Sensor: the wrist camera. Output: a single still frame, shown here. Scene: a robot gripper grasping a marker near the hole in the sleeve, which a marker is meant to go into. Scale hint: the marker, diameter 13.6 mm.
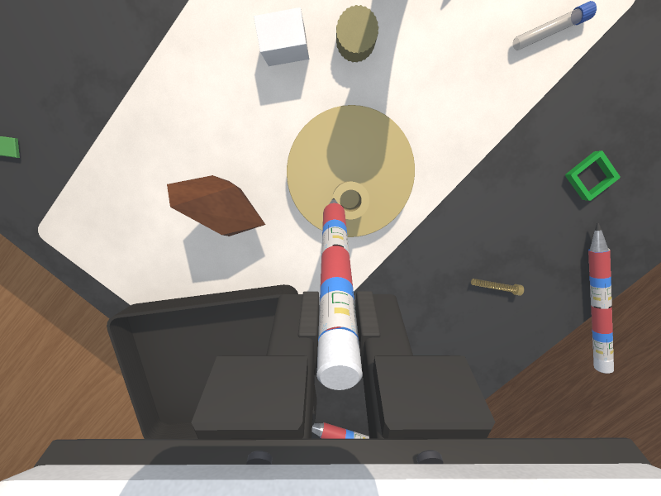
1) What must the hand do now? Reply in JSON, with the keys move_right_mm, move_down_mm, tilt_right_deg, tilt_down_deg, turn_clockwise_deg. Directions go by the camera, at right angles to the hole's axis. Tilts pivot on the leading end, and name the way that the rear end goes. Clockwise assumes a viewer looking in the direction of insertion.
{"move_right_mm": 12.0, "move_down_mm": 1.4, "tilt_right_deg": -1, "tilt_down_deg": -18, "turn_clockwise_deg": 0}
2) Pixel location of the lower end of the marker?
(333, 199)
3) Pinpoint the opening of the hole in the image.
(350, 200)
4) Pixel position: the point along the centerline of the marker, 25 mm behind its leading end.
(334, 214)
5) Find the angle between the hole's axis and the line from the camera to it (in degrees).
5
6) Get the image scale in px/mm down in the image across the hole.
1.4
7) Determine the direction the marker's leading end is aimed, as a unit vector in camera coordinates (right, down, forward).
[0.00, -0.52, 0.85]
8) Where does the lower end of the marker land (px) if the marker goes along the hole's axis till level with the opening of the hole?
(333, 198)
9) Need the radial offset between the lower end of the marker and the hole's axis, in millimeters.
12
